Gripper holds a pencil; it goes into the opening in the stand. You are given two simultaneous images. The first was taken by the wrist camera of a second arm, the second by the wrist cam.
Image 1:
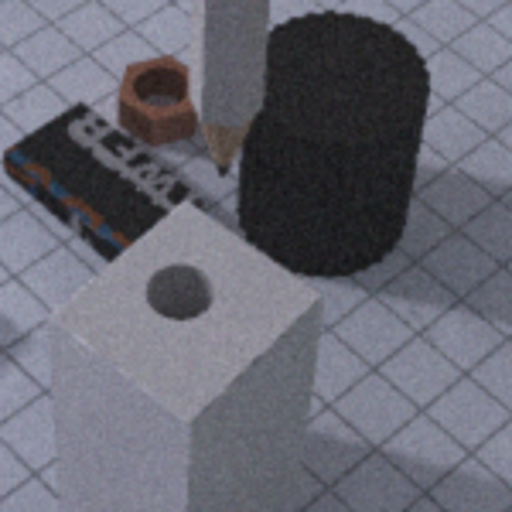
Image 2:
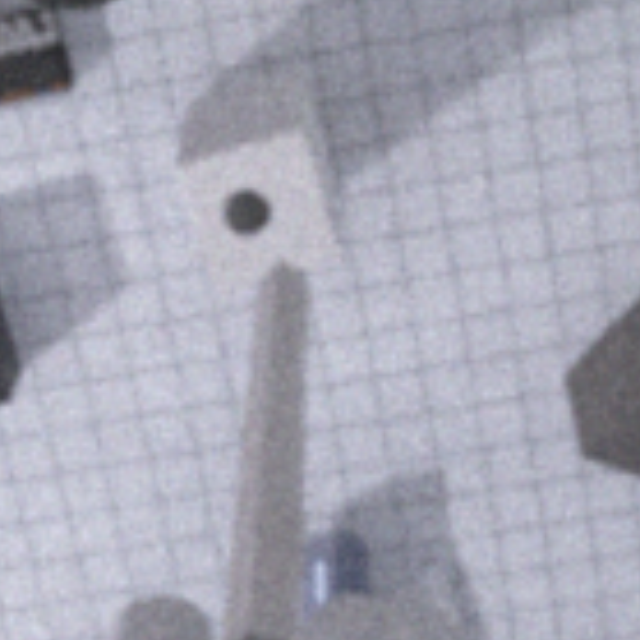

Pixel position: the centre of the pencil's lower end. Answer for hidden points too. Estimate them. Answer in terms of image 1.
(222, 174)

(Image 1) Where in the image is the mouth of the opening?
(180, 292)

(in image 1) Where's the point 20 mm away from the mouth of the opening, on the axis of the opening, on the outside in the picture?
(184, 185)

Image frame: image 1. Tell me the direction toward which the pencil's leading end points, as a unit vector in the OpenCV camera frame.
[-0.05, 0.67, 0.74]

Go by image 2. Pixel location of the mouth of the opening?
(246, 212)

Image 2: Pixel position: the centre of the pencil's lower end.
(284, 262)

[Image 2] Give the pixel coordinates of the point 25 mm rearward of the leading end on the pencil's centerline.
(281, 320)

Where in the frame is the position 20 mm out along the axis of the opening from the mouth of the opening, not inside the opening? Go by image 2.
(244, 250)

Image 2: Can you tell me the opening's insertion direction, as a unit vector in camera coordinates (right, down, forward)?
[0.02, -0.30, 0.95]

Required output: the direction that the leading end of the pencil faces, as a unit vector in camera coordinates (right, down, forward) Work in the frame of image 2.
[0.03, -0.30, 0.95]

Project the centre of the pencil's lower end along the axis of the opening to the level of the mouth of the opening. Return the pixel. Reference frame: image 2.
(285, 209)

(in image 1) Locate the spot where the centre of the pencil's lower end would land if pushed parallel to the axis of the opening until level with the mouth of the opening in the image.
(213, 327)

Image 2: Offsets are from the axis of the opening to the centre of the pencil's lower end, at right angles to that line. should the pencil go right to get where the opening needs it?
no

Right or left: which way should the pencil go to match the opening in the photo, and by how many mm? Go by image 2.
Left, 6.4 mm

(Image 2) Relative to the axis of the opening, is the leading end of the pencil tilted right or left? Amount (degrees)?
1° right

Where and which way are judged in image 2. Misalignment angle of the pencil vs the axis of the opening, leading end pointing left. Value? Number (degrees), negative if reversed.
-1

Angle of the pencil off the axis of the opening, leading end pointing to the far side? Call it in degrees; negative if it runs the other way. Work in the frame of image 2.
0
